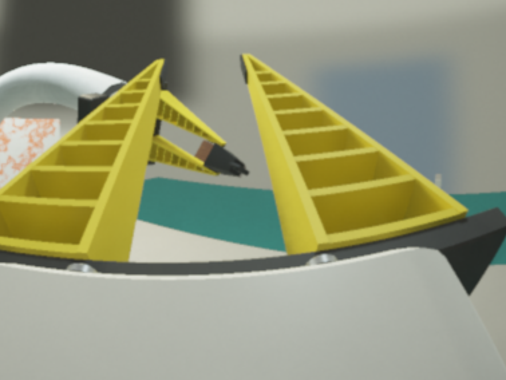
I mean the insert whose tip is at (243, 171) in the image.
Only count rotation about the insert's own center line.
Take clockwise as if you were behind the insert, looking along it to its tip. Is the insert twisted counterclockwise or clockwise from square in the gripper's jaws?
counterclockwise
